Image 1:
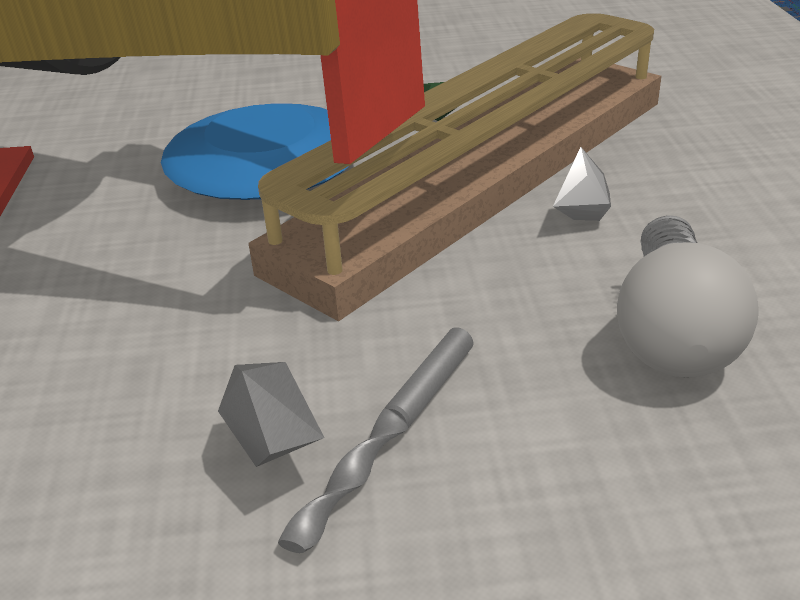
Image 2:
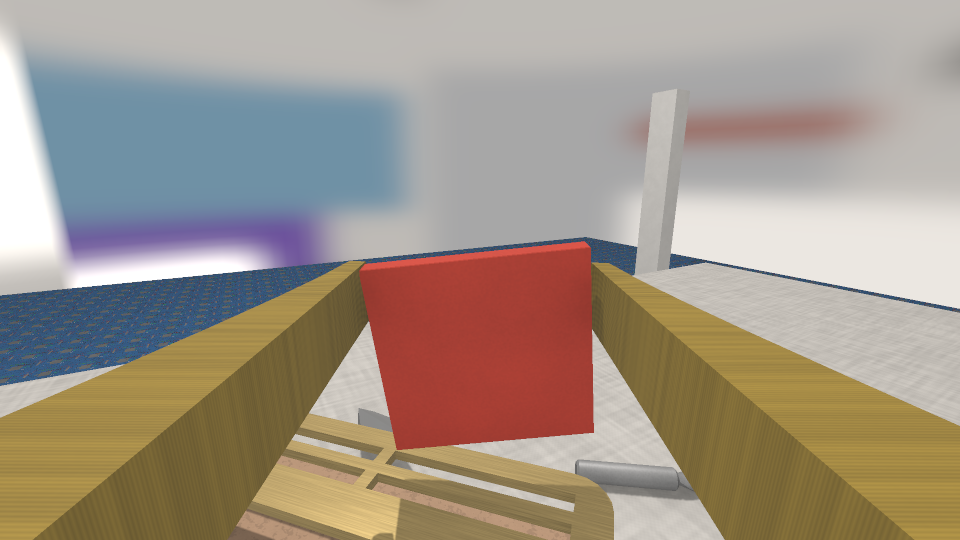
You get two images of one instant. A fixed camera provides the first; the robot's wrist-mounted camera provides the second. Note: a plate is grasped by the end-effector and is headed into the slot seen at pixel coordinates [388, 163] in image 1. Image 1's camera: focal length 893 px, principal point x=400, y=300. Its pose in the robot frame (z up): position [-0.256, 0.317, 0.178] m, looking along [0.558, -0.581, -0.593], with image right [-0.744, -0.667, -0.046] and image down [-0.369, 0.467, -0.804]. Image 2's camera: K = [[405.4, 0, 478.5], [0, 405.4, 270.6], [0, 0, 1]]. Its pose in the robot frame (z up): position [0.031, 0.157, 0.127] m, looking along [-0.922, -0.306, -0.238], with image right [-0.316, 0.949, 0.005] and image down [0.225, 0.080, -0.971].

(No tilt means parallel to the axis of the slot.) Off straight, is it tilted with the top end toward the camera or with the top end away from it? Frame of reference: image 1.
Top away
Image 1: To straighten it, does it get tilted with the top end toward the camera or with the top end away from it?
Top toward
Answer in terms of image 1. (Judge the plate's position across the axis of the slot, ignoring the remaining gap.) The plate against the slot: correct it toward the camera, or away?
away
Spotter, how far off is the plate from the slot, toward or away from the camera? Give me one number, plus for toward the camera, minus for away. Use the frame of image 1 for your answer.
+5.5 mm
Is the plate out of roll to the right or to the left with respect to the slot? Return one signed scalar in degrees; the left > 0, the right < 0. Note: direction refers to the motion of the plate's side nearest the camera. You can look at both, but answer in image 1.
-18.4
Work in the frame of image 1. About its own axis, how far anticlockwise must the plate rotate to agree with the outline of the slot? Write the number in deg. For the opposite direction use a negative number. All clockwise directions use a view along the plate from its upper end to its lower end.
-18.4
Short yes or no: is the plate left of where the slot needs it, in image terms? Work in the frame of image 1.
Yes
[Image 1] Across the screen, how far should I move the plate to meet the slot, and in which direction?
1.3 mm to the right
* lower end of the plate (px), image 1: x=382, y=132
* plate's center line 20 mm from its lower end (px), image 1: x=376, y=71
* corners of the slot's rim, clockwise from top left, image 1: x=319, y=195, x=437, y=129, x=451, y=134, x=333, y=201
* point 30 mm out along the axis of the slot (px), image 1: x=383, y=79
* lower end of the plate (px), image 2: x=494, y=435
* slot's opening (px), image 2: x=475, y=478
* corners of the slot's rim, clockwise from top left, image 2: x=395, y=450, x=575, y=494, x=573, y=512, x=384, y=463
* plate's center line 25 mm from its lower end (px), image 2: x=485, y=362
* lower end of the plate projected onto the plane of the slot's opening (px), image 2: x=493, y=475
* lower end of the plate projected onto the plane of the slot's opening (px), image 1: x=385, y=171
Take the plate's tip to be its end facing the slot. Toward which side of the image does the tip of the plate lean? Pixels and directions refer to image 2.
Right
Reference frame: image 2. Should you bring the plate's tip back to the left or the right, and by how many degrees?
The left, 6.2°
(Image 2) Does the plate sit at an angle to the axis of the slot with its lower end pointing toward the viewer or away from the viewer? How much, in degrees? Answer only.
5.3 degrees away
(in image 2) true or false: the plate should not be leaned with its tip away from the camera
true
